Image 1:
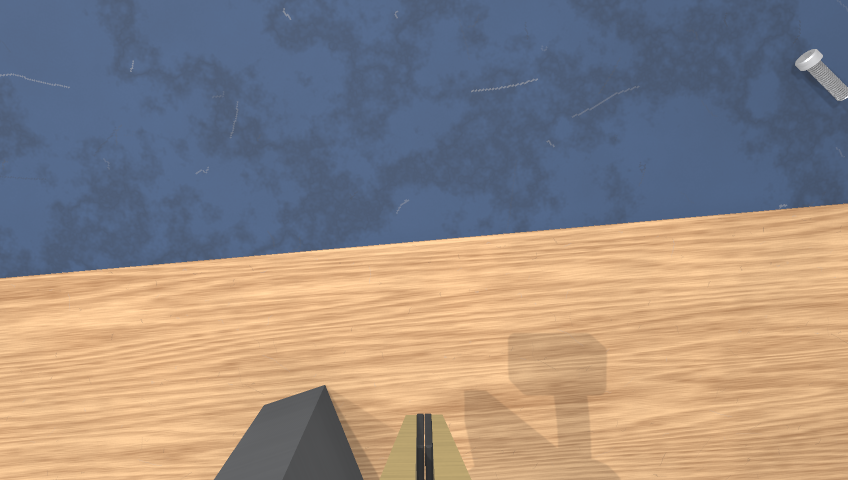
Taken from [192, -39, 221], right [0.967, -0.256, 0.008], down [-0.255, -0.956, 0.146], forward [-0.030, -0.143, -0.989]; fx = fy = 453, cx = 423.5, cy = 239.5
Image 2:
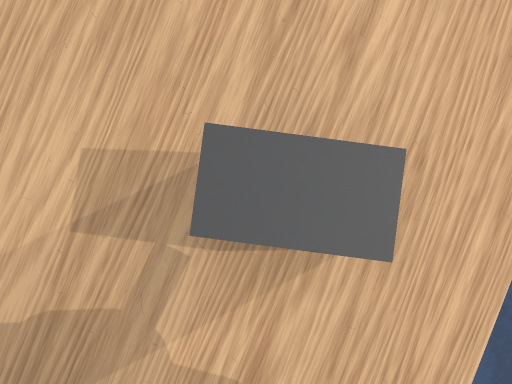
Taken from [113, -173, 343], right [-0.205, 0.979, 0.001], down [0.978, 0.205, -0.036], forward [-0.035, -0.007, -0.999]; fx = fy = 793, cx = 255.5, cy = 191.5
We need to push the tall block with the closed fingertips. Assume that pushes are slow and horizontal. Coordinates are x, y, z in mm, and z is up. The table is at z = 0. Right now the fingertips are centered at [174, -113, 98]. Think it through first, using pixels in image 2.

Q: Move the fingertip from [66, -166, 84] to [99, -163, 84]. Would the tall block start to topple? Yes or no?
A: Center of mass: [290, 197]
Path: [304, 86] to [294, 184]
The push is 84 mm up, and the edge of the base is 17 mm past the center of mass.
Tipping takes table friction over about 0.2, and most tables have more.
Answer: Yes
